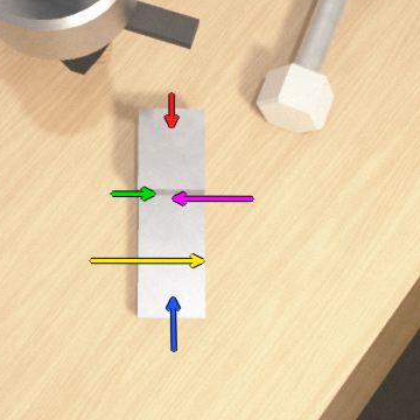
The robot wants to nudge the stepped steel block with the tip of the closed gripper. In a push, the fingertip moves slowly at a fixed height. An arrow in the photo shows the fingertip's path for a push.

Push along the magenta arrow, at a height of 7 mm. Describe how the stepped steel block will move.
It slides along with almost no turn.
